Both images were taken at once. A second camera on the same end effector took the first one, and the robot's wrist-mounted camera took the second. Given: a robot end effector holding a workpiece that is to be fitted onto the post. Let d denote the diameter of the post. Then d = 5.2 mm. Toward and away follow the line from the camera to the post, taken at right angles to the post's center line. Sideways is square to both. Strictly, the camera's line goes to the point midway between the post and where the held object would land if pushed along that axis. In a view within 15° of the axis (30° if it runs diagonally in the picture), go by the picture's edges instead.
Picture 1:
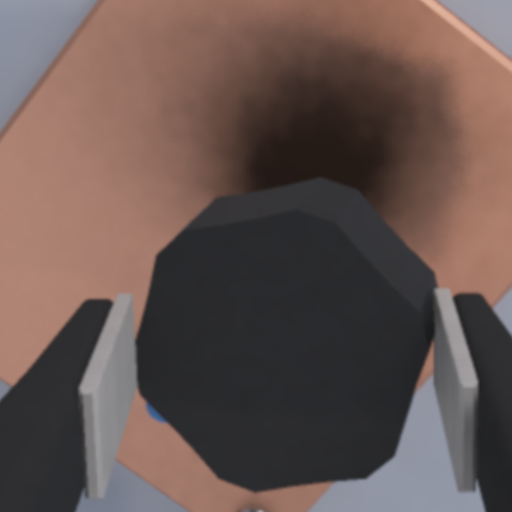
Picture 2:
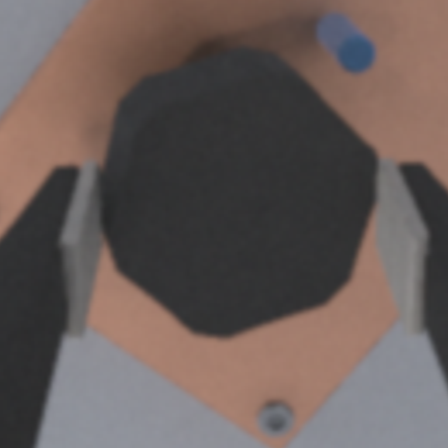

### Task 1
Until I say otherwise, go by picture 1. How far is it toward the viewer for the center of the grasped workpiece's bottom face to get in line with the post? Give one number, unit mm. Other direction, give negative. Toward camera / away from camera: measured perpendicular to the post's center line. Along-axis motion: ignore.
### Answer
-19.2
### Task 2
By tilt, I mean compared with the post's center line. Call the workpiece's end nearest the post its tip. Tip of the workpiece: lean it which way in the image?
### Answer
Left
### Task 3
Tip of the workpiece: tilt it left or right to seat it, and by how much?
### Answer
Left by 9.8°
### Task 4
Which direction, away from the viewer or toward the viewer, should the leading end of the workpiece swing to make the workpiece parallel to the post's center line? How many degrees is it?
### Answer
toward, 0.5°
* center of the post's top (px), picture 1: [164, 407]
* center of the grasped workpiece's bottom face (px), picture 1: [301, 311]
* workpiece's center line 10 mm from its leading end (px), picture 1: [282, 344]
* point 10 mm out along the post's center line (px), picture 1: [150, 449]
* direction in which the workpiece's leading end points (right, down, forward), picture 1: [0.21, -0.21, 0.95]
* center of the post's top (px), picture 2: [357, 55]
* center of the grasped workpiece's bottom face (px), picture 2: [222, 174]
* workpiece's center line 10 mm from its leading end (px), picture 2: [241, 201]
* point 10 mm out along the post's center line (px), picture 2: [372, 71]
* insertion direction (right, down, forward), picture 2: [-0.06, -0.32, 0.95]
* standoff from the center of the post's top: 2.9 mm
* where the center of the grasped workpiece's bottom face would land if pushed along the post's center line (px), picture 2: [220, 168]
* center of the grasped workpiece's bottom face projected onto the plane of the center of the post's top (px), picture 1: [303, 301]
